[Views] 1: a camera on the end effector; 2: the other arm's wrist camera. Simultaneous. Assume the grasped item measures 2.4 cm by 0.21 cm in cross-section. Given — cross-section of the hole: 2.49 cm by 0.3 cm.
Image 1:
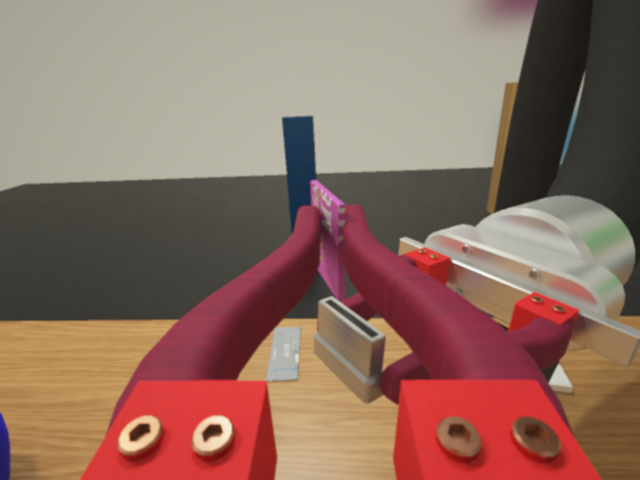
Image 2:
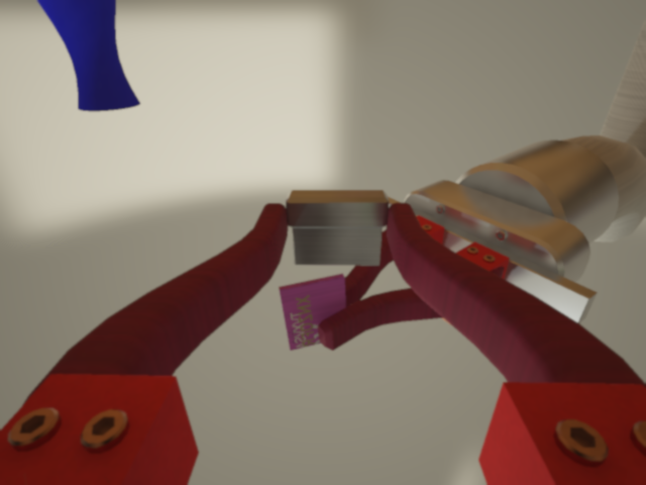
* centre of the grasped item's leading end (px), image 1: (328, 281)
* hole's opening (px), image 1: (349, 316)
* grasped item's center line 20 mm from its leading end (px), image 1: (327, 227)
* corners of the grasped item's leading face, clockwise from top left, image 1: (314, 264), (319, 263), (344, 300), (338, 302)
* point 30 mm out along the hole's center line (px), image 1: (354, 232)
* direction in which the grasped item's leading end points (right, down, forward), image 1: [0.03, 0.89, 0.45]
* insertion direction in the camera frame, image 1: [-0.02, 0.93, 0.36]
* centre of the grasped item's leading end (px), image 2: (311, 281)
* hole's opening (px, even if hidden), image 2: (336, 261)
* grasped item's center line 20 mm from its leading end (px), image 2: (316, 321)
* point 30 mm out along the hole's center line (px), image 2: (336, 329)
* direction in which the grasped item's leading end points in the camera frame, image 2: [-0.07, -0.84, -0.54]
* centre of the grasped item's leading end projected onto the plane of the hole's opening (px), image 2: (310, 256)
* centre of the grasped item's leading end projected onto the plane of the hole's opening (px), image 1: (327, 306)
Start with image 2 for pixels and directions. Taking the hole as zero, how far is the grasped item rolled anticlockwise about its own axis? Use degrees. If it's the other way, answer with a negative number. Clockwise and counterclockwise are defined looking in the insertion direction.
-16
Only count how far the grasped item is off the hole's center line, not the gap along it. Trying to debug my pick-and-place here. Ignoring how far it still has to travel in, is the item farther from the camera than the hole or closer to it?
Farther
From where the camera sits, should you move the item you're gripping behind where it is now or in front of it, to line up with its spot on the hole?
In front
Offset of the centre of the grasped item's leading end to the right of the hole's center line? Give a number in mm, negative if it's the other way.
-8.9
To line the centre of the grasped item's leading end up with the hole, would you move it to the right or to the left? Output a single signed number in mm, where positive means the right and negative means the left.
+8.9
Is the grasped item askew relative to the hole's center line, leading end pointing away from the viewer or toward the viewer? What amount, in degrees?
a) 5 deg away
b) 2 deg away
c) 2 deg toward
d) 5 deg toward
d
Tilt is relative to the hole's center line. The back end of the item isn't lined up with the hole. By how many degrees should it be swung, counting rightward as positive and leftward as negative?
-3°
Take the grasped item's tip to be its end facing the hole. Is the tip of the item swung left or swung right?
It's swung left.
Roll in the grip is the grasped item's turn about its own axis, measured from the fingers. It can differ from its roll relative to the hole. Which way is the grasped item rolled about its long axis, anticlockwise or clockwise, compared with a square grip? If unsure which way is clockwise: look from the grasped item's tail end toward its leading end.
anticlockwise
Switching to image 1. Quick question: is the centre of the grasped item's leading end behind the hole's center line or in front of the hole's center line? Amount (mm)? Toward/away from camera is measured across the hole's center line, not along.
behind, 5.2 mm
